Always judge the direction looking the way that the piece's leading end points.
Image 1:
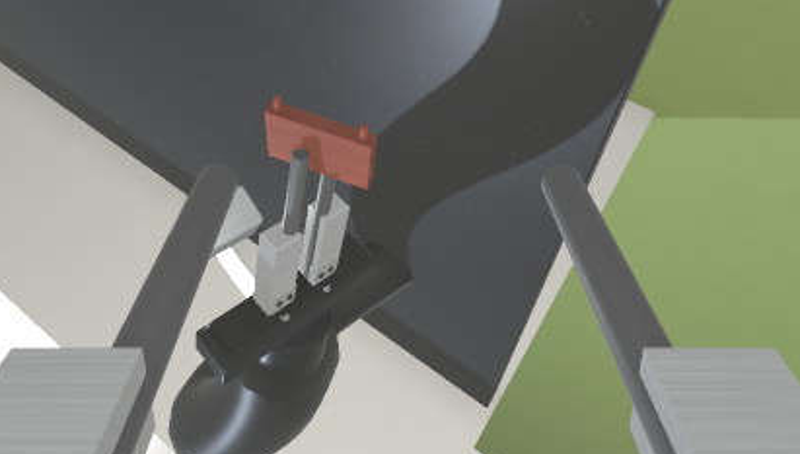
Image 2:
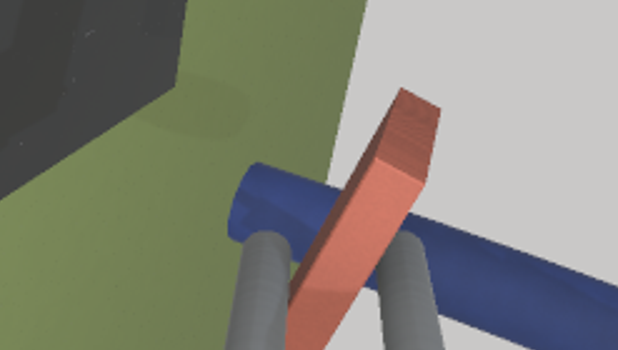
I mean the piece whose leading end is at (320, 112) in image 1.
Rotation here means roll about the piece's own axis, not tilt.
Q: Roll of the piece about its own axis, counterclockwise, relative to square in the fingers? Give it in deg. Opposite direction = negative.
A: -27
